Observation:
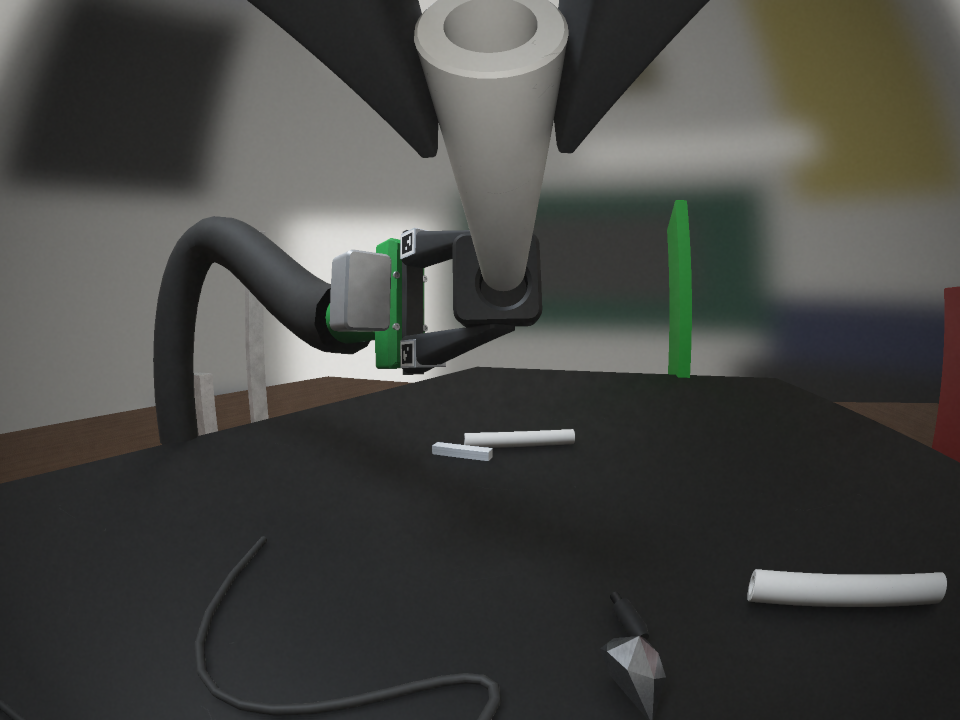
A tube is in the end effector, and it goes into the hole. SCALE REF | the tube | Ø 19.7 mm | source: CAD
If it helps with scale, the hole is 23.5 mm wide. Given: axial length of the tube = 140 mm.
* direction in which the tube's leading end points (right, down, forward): [0.07, 0.01, 1.00]
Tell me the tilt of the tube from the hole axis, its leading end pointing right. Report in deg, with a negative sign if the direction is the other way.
0
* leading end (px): [503, 269]
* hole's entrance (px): [503, 282]
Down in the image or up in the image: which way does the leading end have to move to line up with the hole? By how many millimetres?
3.2 mm down
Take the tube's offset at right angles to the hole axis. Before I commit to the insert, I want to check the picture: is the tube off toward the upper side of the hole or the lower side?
It's off toward the upper side in the picture.
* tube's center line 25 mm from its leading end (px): [502, 255]
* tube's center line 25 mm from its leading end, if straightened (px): [503, 255]
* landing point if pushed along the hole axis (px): [503, 275]
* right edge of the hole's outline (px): [528, 282]
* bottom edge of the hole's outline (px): [503, 306]
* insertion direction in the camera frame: [0.06, 0.01, 1.00]
